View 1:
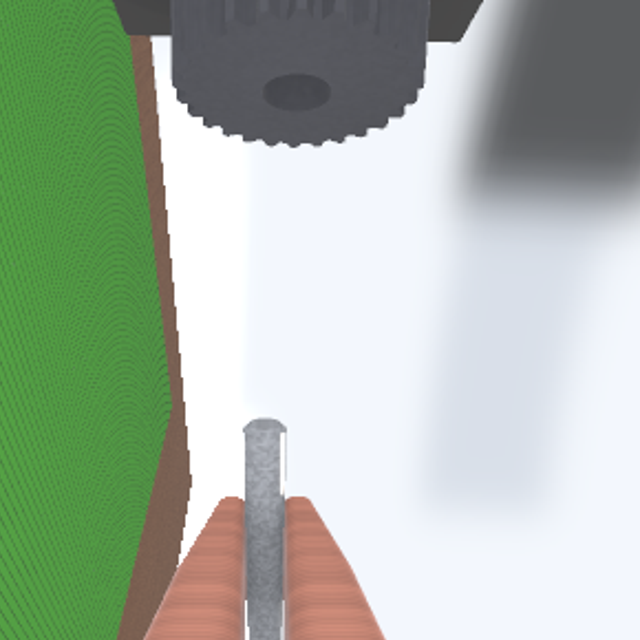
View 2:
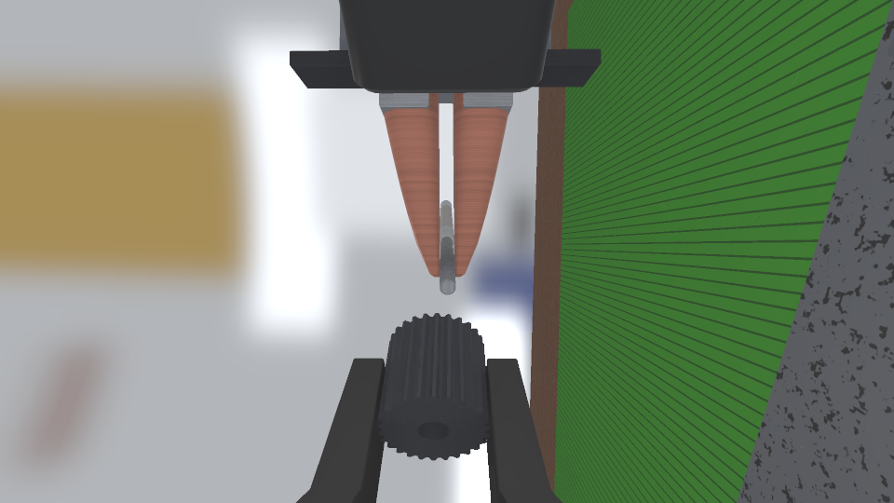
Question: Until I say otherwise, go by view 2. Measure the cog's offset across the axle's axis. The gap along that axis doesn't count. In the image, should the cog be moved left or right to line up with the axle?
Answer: Right
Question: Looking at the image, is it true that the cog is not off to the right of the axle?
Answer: Yes
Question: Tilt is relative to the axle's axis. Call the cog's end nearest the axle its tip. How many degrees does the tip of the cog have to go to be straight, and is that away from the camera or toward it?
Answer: 17°, away from the camera
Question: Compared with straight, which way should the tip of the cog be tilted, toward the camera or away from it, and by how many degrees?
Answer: Away from the camera, 17°
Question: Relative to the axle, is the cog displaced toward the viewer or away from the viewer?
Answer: Away from the viewer
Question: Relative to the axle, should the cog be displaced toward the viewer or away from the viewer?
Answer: Toward the viewer
